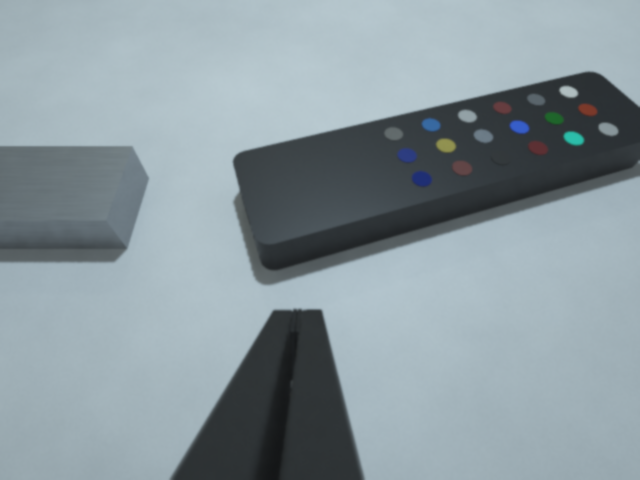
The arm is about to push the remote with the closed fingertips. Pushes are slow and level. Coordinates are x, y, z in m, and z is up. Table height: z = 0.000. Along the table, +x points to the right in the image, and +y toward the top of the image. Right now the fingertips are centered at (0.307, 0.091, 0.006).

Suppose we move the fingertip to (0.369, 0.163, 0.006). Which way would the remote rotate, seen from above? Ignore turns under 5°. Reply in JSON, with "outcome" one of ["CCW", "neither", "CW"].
{"outcome": "CW"}
